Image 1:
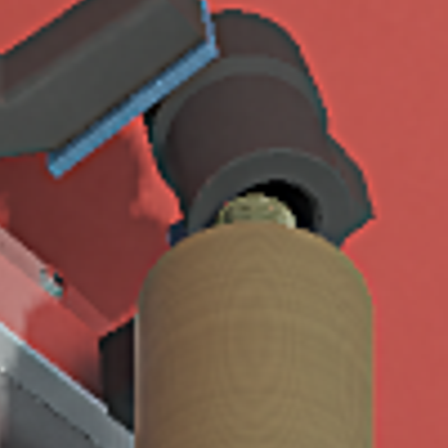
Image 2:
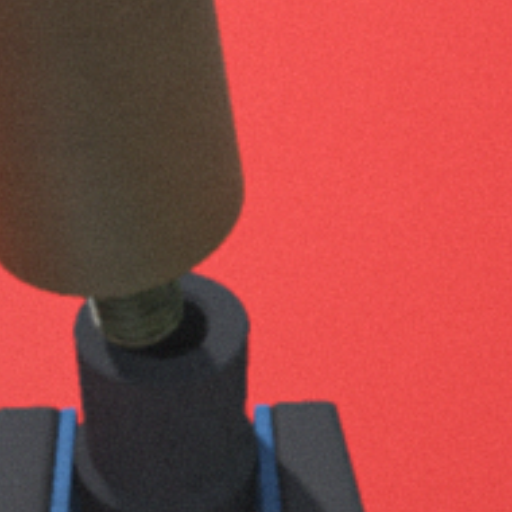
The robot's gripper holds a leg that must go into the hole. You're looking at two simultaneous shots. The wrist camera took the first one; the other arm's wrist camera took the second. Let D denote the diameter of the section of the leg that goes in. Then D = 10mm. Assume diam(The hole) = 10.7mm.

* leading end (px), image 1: (254, 229)
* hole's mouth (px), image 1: (271, 224)
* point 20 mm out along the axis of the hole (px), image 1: (306, 325)
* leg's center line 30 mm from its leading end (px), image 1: (254, 396)
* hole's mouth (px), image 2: (161, 321)
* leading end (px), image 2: (139, 312)
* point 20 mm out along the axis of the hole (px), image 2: (156, 170)
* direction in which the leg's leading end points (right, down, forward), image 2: [0.11, 0.69, 0.72]
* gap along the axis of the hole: 2.3 mm
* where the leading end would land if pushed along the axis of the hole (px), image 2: (140, 328)
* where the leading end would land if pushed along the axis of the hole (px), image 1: (251, 218)
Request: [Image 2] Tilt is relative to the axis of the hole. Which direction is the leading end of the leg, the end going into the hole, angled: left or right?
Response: right
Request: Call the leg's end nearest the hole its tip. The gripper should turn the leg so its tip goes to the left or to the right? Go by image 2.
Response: So the tip goes to the left.
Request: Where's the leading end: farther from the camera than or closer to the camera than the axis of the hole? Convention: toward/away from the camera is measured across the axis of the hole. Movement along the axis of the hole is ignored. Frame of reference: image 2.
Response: closer
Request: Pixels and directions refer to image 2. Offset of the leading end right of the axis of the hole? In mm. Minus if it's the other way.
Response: -2.4
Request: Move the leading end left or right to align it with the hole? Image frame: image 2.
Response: right
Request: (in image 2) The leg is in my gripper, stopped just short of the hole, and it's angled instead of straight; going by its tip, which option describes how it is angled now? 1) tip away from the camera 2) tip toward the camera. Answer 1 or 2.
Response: 1
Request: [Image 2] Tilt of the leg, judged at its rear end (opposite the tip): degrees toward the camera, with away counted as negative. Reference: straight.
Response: 9°
